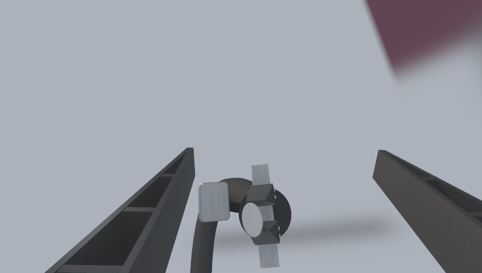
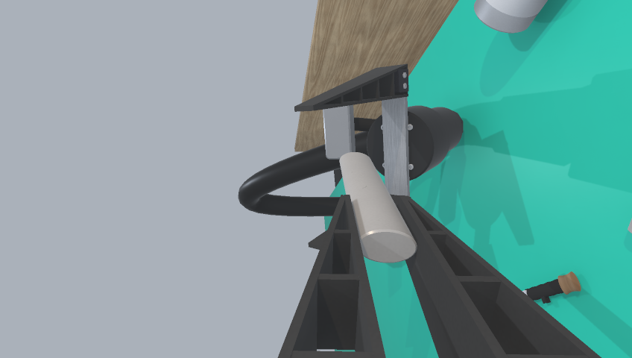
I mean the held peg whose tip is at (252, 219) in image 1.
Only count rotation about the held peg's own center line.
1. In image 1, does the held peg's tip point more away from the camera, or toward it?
toward
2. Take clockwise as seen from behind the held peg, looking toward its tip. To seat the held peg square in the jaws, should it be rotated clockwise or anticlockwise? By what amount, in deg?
anticlockwise, 4 degrees
